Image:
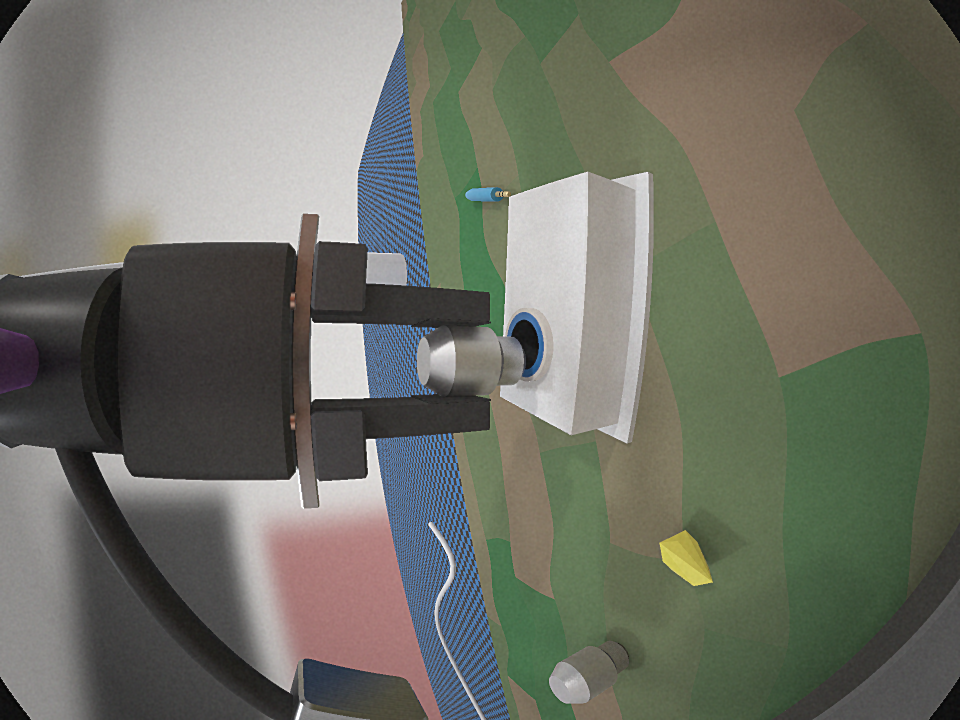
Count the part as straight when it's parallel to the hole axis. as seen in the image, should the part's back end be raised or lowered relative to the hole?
it should be lowered.
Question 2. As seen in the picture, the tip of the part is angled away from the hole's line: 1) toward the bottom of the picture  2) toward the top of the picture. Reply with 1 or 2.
1
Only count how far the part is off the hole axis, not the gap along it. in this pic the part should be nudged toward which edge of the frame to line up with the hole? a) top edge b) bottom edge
a
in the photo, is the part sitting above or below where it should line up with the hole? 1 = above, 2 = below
2
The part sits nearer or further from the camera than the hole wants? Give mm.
Further, 2.3 mm.
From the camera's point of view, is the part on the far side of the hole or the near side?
The far side
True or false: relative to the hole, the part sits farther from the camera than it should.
True
